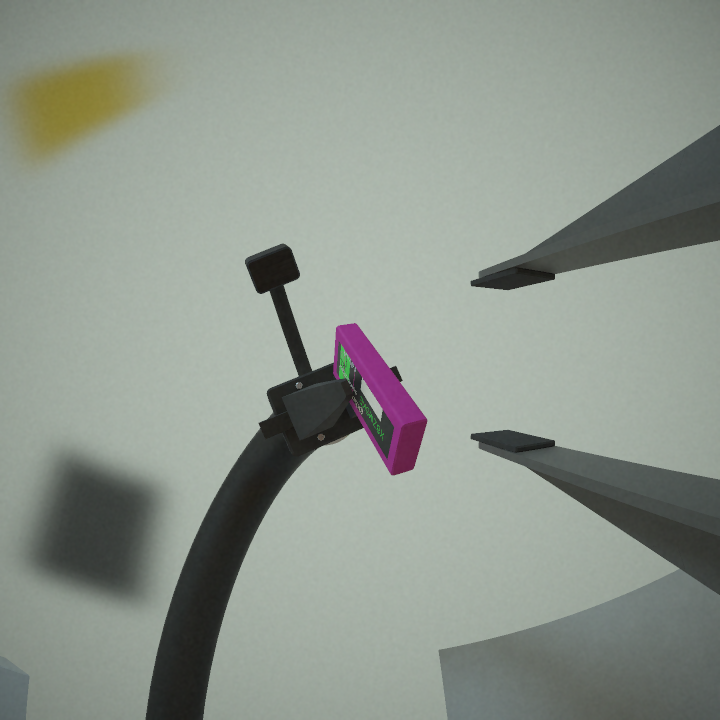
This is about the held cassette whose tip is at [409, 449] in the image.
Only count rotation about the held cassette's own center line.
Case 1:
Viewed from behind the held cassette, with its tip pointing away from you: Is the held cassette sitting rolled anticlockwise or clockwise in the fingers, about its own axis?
Anticlockwise
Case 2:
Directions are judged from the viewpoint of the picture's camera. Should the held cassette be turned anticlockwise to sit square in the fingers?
Yes
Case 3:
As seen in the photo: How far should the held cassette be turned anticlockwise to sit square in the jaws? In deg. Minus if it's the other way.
13
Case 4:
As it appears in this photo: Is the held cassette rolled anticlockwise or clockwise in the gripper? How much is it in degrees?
13° clockwise
